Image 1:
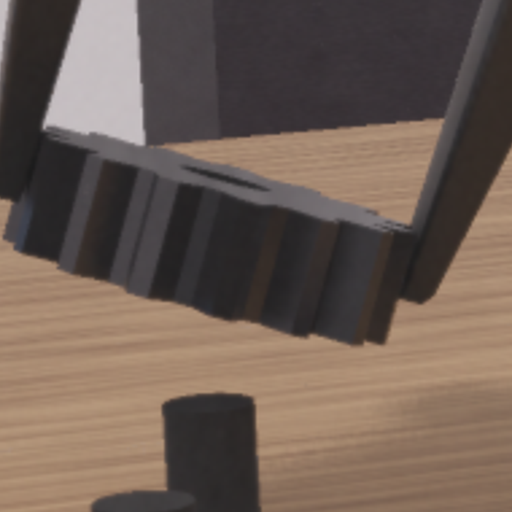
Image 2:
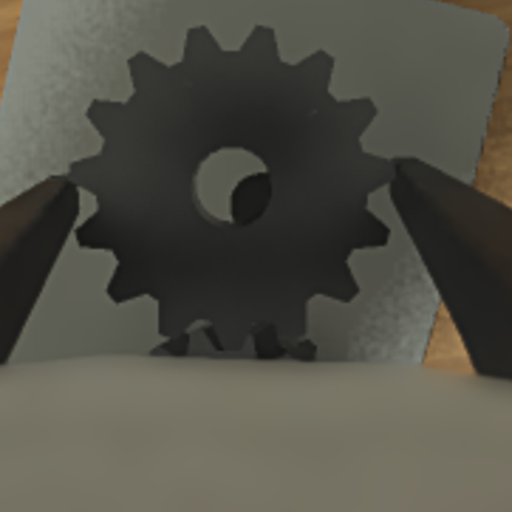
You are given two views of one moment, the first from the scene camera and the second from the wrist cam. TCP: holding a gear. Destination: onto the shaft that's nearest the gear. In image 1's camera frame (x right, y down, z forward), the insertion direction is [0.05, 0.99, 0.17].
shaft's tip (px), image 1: [208, 402]
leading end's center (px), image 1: [195, 290]
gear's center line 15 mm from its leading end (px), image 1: [223, 185]
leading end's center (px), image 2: [233, 184]
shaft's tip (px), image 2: [260, 206]
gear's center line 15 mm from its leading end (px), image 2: [231, 187]
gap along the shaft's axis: 15 mm
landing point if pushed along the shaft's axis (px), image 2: [258, 179]
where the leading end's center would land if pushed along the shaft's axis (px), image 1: [200, 395]
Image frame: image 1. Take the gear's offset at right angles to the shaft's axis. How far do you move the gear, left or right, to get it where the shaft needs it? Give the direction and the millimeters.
1 mm right
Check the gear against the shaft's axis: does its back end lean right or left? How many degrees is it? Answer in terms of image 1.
right, 18°
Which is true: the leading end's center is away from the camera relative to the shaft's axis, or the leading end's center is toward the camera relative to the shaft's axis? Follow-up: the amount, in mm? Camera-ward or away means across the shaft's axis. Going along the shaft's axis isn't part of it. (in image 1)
away, 5 mm
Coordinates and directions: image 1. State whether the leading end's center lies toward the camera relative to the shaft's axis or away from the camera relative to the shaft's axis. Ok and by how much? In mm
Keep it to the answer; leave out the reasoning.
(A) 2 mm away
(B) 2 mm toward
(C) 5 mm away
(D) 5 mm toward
C
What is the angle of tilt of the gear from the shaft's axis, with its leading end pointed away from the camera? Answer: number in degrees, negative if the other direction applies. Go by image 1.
-4
